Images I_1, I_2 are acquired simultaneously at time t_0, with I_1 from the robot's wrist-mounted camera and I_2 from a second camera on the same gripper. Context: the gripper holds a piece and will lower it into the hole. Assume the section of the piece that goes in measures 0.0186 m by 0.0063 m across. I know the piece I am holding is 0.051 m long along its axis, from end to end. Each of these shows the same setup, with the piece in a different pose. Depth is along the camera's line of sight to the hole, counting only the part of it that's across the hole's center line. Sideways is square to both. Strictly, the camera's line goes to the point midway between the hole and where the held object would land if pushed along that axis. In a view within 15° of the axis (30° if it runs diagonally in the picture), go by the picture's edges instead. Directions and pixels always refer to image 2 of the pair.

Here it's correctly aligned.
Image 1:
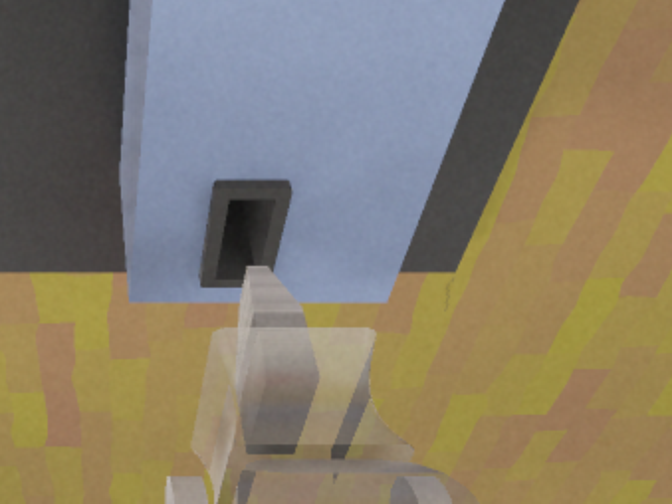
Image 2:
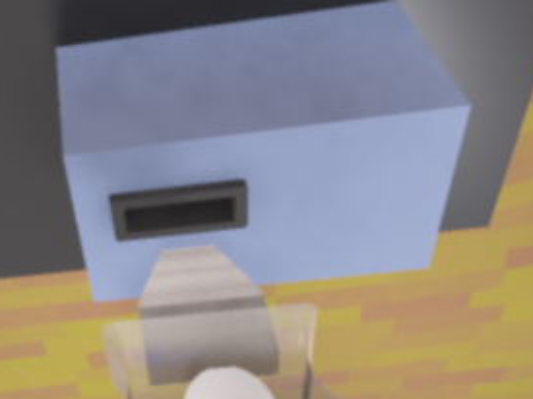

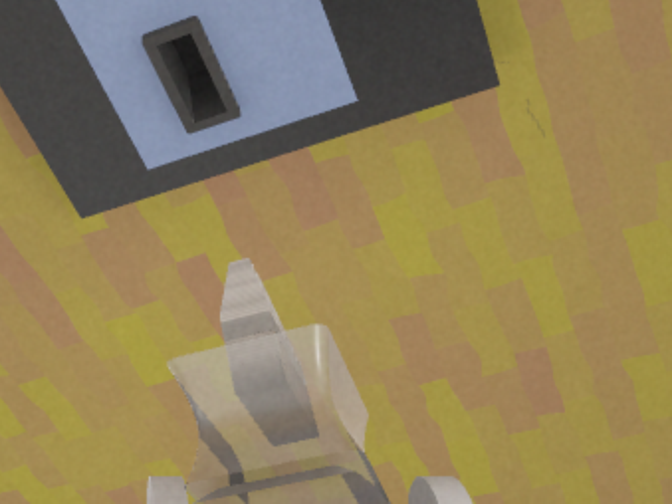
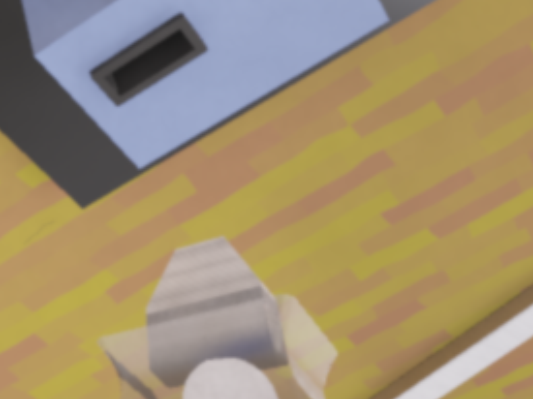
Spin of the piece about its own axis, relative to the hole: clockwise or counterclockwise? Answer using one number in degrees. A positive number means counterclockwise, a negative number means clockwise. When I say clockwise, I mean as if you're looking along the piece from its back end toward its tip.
-2.1
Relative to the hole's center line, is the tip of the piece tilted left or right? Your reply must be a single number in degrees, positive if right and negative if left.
13.1
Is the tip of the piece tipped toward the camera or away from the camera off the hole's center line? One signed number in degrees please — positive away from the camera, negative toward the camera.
-3.1
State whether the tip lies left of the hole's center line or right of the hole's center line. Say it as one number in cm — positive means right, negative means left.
-0.42
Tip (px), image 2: (202, 247)
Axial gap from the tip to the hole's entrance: 4.48 cm

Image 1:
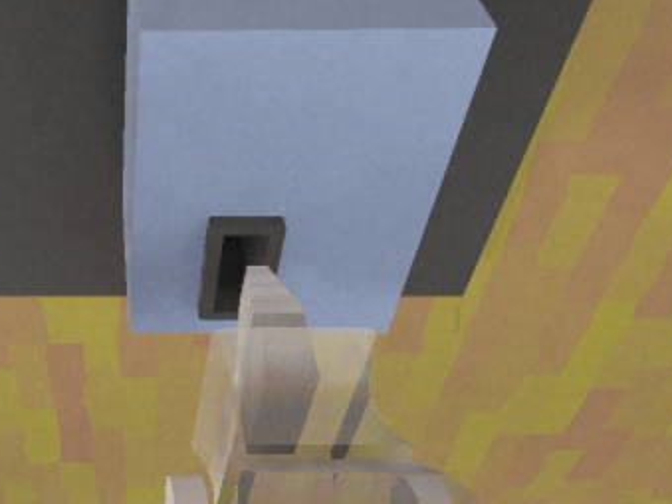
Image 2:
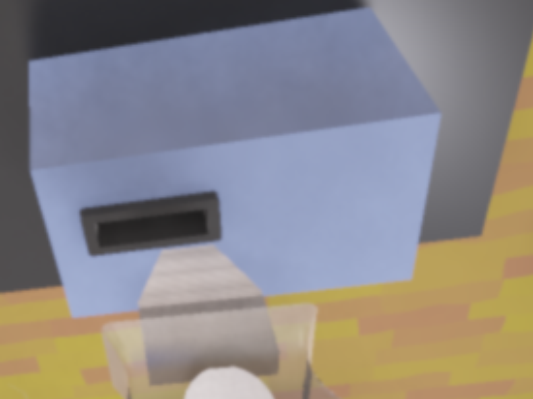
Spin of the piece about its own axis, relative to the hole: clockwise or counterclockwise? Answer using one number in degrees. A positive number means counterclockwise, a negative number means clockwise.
-1.4
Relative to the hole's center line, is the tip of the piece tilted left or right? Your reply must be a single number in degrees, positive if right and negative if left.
0.0
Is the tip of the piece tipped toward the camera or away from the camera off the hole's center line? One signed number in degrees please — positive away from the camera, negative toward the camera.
-1.0
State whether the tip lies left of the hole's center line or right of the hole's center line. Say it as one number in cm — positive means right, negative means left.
0.51
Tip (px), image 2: (187, 252)
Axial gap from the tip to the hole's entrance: 0.53 cm

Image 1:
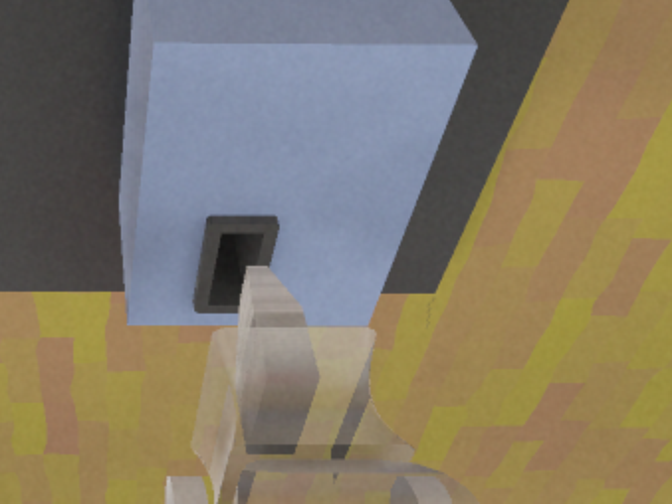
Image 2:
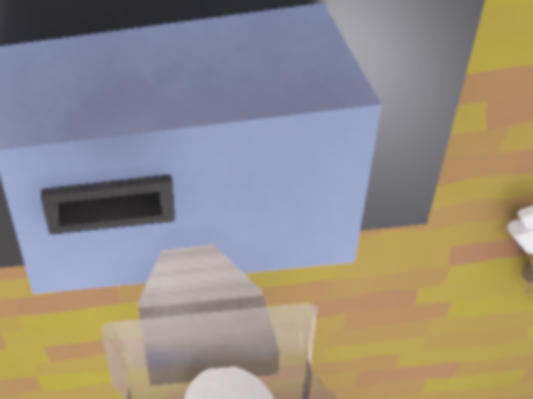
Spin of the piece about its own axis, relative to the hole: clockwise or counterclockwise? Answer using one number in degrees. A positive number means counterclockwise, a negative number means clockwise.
0.5
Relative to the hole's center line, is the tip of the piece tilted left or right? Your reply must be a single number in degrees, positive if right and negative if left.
0.0
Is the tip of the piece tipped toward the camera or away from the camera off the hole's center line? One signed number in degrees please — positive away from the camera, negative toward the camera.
0.0
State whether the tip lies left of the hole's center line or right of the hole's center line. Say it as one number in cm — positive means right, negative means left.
1.21
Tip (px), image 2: (187, 252)
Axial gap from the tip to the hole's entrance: 1.12 cm

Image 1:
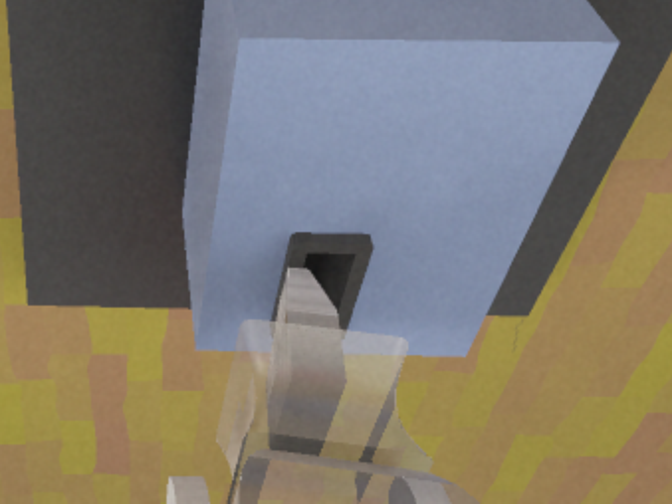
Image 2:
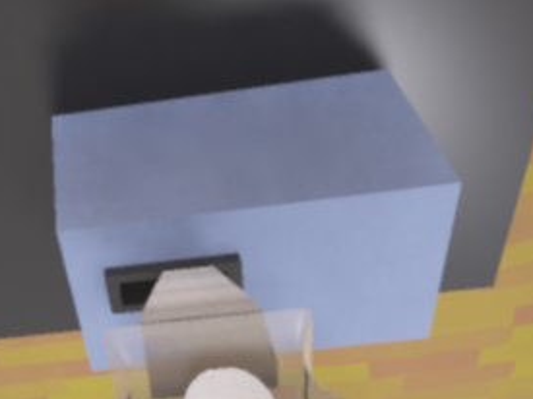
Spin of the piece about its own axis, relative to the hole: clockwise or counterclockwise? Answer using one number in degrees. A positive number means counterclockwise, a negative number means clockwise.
-0.9
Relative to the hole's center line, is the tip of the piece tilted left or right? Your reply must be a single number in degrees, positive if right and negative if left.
-0.9
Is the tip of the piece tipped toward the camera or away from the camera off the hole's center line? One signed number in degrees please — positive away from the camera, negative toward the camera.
5.9
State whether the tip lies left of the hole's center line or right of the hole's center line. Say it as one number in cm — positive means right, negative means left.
0.27
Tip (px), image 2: (188, 274)
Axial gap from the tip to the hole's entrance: 0.06 cm

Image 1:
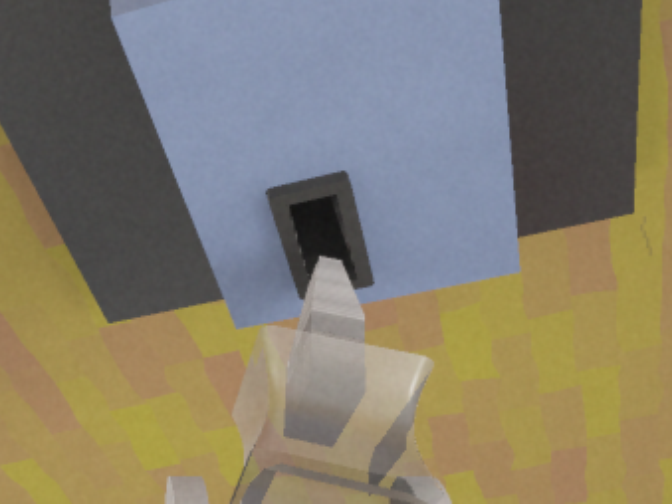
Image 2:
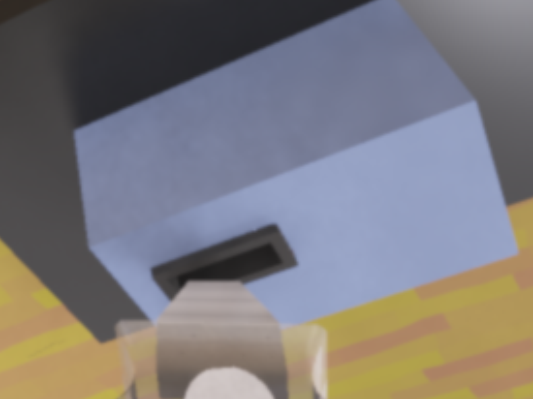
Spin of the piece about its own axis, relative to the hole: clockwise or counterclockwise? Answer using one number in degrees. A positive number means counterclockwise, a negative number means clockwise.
-20.0
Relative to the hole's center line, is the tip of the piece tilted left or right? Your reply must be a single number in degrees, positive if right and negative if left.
8.2
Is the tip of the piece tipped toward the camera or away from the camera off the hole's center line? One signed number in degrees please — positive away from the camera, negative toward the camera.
13.8
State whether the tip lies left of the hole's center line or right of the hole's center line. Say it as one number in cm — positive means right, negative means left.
-0.25
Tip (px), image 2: (214, 288)
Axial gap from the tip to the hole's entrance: 0.31 cm
